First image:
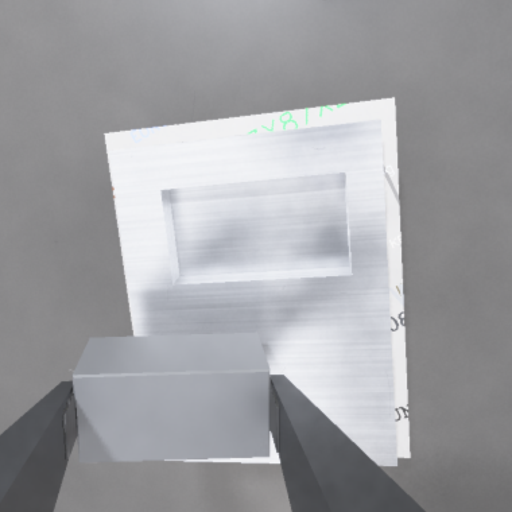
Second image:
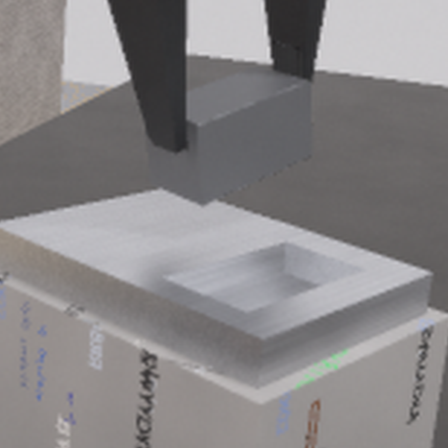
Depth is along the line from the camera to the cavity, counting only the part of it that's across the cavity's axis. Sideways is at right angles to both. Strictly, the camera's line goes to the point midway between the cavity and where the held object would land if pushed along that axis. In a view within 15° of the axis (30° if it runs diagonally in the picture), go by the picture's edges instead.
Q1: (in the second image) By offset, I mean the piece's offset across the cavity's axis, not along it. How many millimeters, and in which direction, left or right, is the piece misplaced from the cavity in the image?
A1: 11.8 mm, left
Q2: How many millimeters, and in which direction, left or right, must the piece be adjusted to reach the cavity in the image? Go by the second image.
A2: 11.8 mm, right
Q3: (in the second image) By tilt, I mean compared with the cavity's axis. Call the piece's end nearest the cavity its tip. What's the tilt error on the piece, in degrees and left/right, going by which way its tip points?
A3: 8° right
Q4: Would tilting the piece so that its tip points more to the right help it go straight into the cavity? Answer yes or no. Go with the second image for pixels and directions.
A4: no
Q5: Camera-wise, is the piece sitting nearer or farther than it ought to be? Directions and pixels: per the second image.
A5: farther
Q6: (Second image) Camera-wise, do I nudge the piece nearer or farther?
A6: nearer
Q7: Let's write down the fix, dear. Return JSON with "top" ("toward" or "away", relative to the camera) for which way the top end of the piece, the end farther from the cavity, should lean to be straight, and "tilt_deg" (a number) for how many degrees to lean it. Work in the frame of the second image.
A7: {"top": "away", "tilt_deg": 10}
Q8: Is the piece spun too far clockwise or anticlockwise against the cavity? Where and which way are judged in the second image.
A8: clockwise
